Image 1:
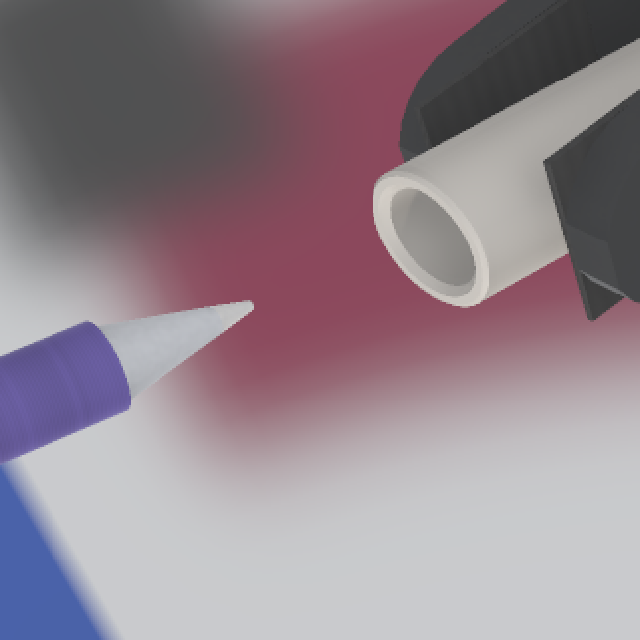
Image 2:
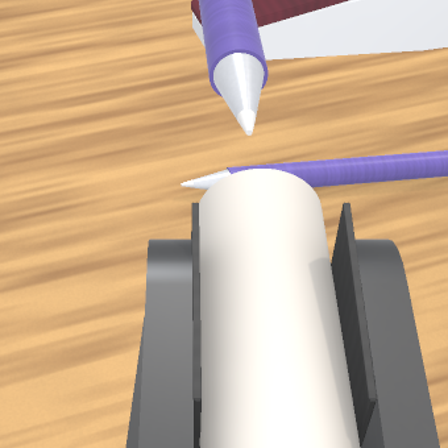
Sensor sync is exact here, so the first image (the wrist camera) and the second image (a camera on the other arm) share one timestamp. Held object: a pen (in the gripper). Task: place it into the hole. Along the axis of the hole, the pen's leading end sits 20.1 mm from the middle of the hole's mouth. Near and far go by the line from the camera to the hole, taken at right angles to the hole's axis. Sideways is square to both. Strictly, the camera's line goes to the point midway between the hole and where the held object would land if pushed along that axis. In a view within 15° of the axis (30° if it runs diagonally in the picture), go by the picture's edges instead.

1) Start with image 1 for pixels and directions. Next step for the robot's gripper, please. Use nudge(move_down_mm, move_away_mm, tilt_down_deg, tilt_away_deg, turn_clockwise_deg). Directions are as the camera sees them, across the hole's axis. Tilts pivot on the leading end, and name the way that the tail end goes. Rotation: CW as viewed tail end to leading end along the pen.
nudge(2.5, 2.4, 5, 1, 0)
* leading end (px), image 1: (250, 304)
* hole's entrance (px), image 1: (425, 240)
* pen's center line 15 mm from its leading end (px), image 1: (110, 363)
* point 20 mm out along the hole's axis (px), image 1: (257, 332)
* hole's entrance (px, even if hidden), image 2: (258, 214)
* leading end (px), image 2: (249, 132)
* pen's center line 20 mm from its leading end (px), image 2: (236, 60)
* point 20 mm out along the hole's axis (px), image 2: (249, 112)
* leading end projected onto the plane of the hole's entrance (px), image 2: (257, 235)
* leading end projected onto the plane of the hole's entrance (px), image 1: (421, 212)
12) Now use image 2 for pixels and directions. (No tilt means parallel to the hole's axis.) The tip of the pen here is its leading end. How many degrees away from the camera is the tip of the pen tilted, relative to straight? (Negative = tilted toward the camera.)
-4°
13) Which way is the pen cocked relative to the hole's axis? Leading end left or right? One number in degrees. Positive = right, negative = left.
3
